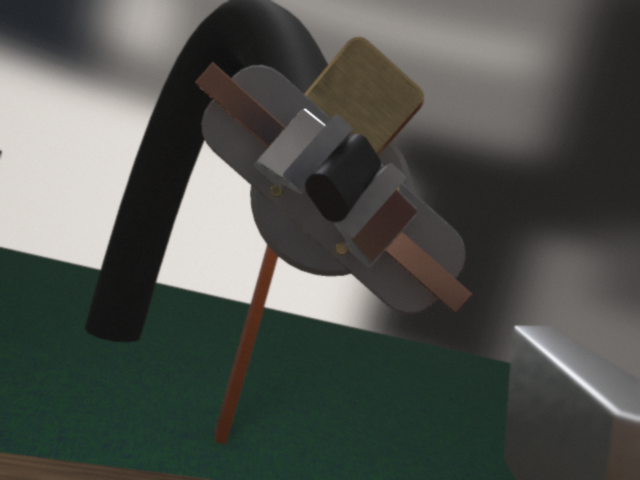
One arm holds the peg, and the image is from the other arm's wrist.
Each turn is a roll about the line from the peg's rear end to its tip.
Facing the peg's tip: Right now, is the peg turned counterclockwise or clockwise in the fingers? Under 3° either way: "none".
Clockwise

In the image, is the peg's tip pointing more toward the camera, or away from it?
Toward

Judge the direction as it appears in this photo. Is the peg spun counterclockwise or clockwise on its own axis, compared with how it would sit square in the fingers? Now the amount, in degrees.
Clockwise, 16.9°

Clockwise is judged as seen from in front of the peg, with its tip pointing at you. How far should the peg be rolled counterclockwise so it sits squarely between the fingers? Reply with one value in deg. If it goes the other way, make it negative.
16.9

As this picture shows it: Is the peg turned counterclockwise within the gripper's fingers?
No
